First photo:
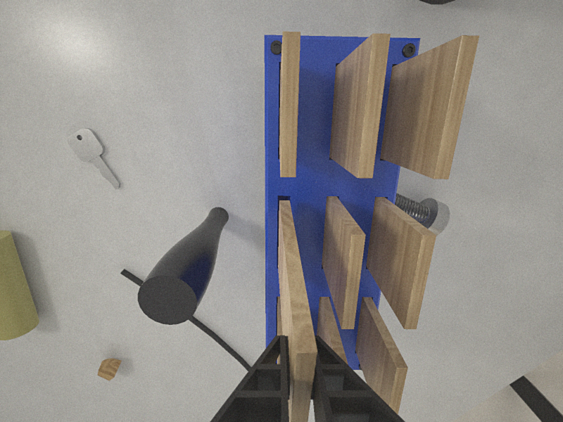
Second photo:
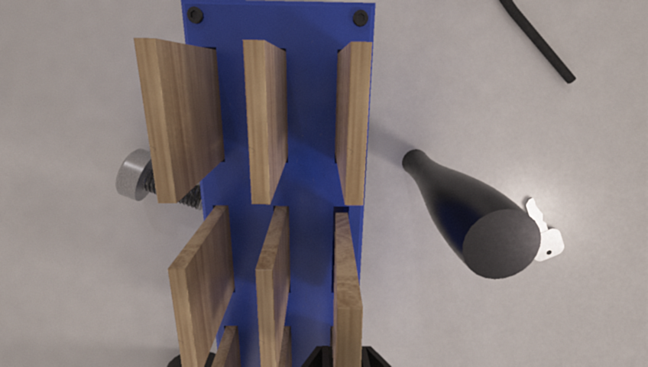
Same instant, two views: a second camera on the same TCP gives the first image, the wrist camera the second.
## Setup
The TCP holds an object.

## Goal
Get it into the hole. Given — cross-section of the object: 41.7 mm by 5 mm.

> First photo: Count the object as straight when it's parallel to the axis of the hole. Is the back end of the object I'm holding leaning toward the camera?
No.

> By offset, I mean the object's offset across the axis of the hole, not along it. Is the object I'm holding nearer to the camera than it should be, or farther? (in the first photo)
It's nearer than it should be.

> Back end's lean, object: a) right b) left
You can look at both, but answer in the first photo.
a

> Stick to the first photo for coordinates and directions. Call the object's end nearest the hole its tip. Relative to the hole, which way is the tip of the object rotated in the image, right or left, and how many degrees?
Left, 2 degrees
